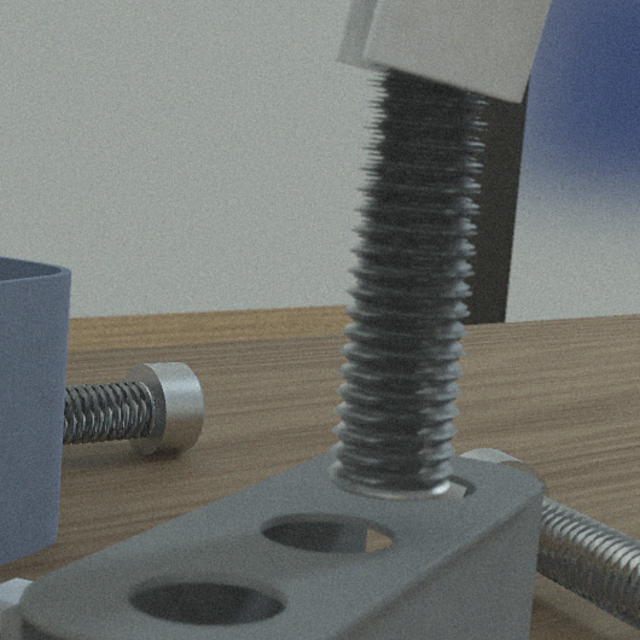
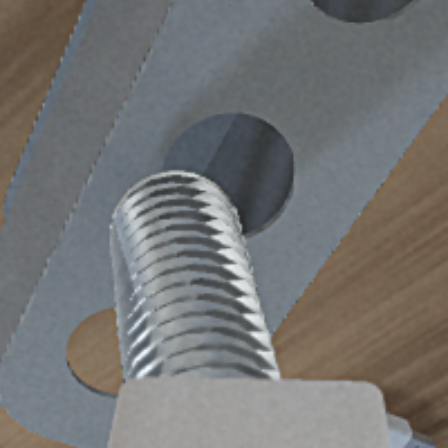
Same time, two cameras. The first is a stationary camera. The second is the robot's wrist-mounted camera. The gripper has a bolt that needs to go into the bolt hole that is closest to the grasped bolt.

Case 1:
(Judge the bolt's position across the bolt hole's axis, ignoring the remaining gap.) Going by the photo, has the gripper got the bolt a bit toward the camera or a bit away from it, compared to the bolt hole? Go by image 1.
A bit away from the camera, 4 mm.
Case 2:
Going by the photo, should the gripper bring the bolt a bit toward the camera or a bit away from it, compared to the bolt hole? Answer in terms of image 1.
A bit toward the camera, 4 mm.
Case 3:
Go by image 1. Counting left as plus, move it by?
9 mm
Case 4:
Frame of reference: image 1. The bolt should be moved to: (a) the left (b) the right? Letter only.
a
